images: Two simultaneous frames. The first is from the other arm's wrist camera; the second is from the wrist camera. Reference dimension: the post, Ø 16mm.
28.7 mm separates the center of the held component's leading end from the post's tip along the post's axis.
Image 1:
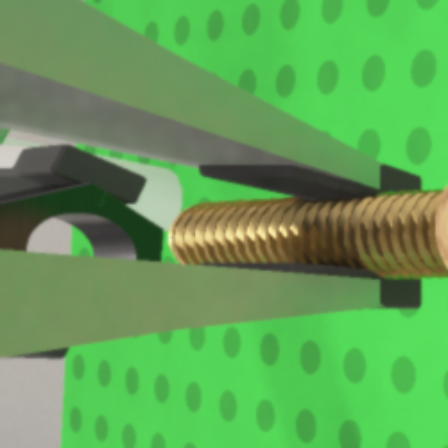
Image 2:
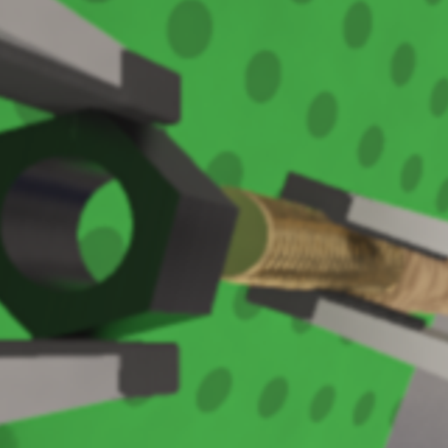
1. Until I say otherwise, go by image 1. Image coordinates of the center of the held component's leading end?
(84, 253)

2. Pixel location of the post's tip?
(214, 241)

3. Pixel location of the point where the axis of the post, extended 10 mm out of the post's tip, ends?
(177, 243)

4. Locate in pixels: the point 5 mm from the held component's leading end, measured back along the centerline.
(68, 253)

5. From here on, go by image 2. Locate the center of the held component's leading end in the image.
(137, 236)

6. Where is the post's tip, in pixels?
(225, 233)

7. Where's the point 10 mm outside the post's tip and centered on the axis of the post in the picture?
(190, 226)

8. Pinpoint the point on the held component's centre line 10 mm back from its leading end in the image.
(86, 227)

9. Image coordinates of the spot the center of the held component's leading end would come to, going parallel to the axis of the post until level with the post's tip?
(246, 254)

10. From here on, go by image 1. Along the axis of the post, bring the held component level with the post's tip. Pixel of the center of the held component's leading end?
(188, 250)

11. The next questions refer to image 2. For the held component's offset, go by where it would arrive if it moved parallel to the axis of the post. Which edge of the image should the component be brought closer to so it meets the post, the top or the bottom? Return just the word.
top

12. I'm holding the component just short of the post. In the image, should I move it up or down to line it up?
up

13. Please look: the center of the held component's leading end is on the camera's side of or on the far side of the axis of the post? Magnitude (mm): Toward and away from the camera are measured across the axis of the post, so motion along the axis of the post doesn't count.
camera's side, 3.9 mm

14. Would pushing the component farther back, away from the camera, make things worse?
No

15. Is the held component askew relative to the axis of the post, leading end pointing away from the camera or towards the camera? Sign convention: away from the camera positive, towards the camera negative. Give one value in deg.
-1
